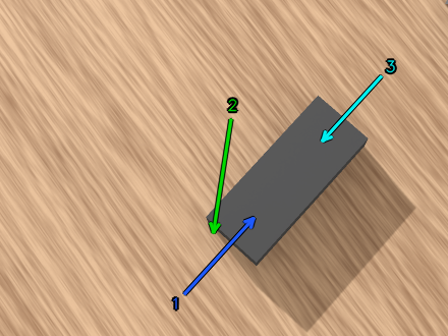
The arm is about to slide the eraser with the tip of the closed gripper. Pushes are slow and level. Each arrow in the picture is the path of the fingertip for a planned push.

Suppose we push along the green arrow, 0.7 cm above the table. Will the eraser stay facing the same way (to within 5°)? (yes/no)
no
